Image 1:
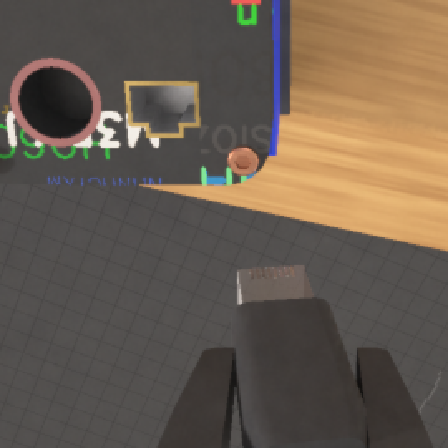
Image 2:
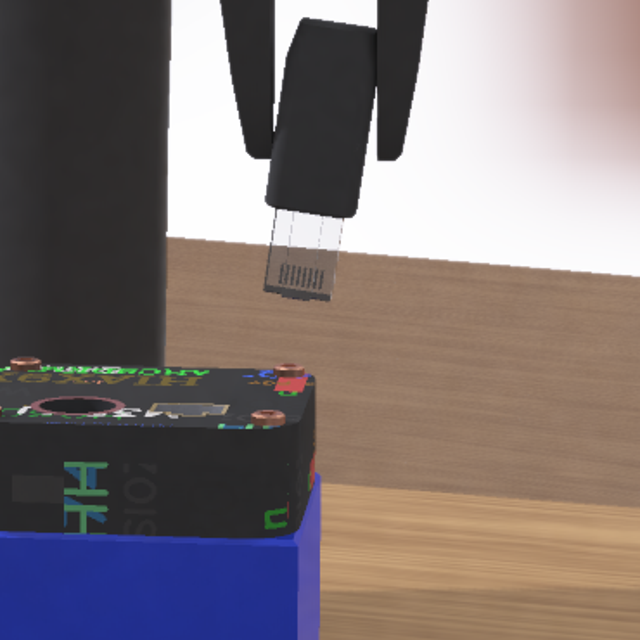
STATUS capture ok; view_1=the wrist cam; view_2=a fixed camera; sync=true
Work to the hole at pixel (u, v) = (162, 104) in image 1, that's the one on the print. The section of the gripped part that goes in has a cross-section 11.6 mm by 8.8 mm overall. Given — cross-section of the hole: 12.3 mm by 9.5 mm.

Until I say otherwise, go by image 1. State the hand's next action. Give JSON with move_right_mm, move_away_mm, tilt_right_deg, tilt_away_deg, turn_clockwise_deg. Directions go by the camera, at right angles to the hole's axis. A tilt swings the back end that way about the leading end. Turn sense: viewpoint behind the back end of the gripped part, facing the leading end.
{"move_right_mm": -28.0, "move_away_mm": -17.9, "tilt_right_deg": -8, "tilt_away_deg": 0, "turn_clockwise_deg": 0}

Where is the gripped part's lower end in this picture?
[270, 283]

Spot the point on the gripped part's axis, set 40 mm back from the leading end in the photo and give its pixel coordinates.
[304, 435]

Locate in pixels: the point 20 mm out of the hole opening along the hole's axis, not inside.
[143, 133]

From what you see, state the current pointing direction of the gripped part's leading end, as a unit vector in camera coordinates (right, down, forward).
[-0.16, -0.41, 0.90]

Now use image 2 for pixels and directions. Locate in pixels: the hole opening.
[189, 408]

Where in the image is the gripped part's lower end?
[297, 293]

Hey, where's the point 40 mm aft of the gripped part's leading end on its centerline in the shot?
[332, 64]

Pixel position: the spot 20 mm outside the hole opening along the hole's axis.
[189, 300]

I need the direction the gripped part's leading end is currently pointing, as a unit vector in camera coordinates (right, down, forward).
[-0.13, 0.97, 0.22]

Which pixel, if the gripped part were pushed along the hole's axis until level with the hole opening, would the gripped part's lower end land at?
[296, 440]

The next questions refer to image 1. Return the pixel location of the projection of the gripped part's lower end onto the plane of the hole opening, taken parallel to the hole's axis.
[274, 225]
